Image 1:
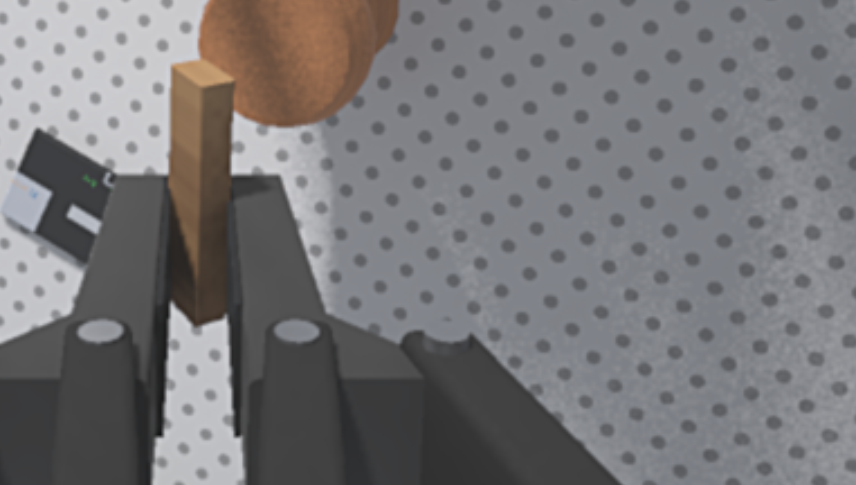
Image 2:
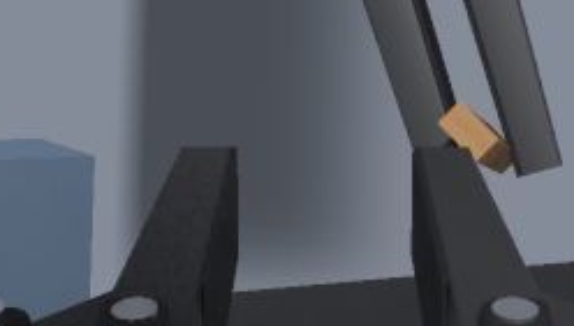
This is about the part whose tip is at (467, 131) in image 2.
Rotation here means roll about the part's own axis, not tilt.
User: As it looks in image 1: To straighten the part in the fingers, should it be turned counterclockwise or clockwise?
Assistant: clockwise

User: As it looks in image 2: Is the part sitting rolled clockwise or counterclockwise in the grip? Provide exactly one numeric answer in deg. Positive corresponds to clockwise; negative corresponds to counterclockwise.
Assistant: -29

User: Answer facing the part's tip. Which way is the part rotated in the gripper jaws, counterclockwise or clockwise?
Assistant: counterclockwise

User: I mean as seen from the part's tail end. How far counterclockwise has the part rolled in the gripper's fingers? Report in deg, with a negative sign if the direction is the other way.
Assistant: -29
